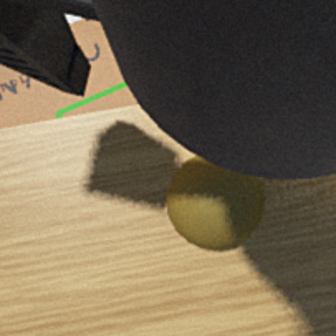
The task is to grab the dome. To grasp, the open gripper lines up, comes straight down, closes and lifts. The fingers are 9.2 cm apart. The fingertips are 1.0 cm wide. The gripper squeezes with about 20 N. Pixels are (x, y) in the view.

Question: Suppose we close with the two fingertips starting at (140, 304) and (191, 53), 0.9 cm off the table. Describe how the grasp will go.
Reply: A finger catches its edge, and pushes it aside.
